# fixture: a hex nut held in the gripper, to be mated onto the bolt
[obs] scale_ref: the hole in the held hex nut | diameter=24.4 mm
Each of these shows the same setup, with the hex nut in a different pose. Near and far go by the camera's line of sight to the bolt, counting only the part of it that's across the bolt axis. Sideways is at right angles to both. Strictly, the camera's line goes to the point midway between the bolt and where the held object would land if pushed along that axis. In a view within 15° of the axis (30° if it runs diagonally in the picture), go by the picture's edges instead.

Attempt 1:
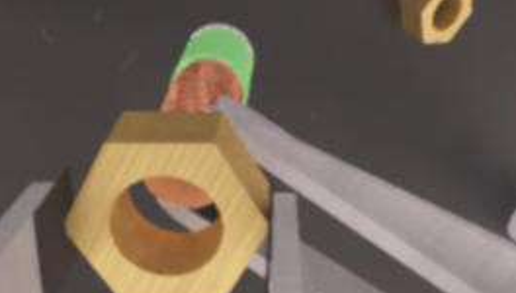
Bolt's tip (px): (184, 168)
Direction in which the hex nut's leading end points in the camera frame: [-0.01, -0.45, 0.89]

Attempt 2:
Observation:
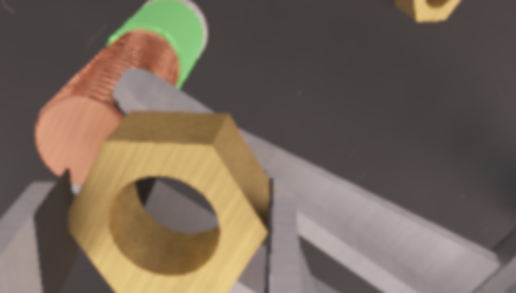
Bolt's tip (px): (82, 143)
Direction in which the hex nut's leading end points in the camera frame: [0.08, -0.45, 0.89]
